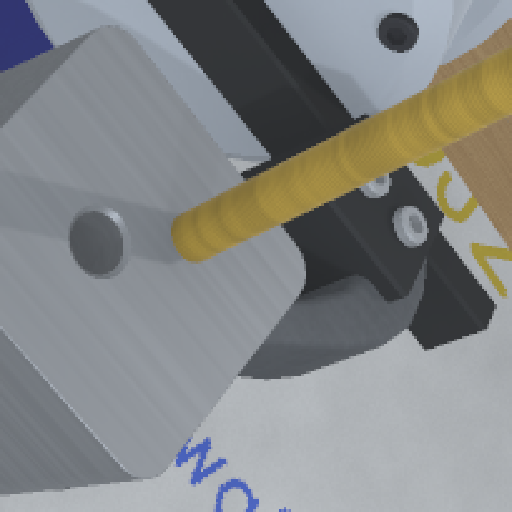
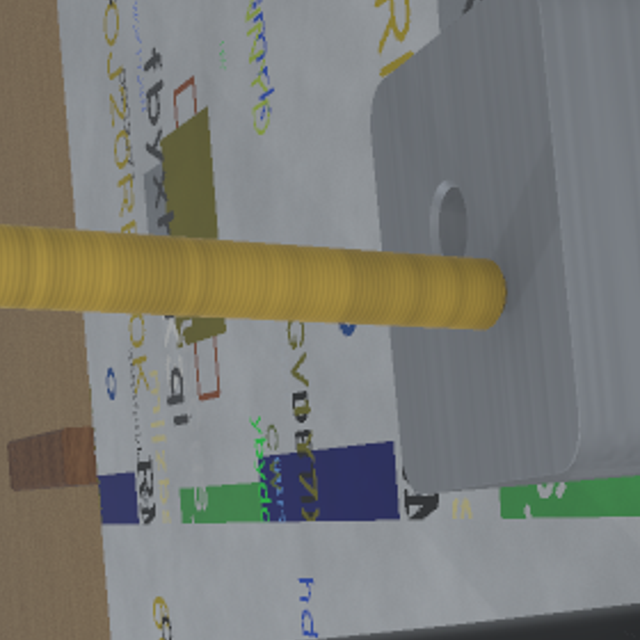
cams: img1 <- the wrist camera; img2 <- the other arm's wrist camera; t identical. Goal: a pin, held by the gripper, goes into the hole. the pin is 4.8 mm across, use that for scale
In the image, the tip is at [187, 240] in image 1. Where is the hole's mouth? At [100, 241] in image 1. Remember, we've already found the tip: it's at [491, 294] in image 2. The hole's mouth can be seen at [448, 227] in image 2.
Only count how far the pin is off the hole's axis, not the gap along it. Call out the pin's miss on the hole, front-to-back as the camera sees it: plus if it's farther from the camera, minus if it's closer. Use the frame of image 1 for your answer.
+9.2 mm
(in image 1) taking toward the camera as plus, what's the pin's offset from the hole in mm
-9.2 mm
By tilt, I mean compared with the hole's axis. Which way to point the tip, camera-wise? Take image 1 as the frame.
Away from the camera.
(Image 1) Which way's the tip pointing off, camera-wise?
Toward the camera.
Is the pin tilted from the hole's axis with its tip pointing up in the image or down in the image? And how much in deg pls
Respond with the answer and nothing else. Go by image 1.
7.3° down
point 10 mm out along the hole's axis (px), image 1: [164, 222]
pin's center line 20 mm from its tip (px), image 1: [336, 166]
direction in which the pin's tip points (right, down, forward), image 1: [-0.65, 0.28, 0.71]
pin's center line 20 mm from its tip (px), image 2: [225, 279]
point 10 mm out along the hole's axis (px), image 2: [318, 230]
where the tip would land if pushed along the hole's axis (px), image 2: [497, 294]
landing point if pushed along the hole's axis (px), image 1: [184, 240]
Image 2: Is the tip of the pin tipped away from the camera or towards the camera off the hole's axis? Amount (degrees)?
8.5° away
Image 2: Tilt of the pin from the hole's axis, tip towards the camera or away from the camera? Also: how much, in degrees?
8.5° away
